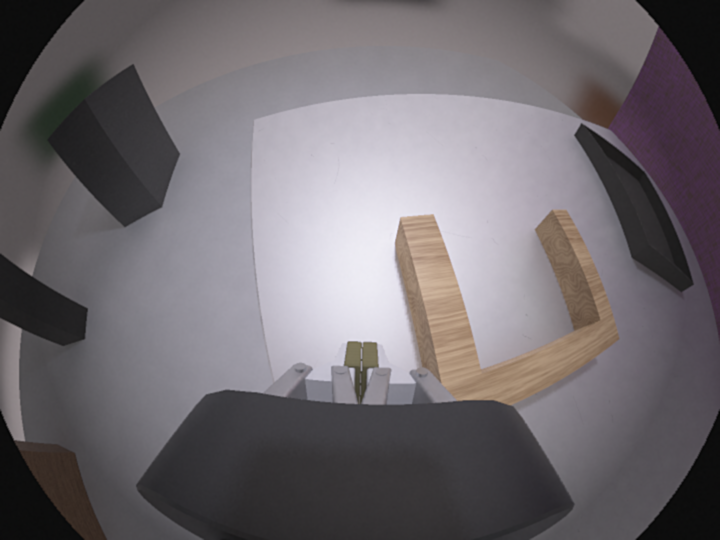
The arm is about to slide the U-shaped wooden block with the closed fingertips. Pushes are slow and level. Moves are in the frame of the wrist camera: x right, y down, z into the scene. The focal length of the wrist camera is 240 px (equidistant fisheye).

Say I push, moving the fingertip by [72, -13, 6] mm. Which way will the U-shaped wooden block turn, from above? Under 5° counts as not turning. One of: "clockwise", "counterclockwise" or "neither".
neither
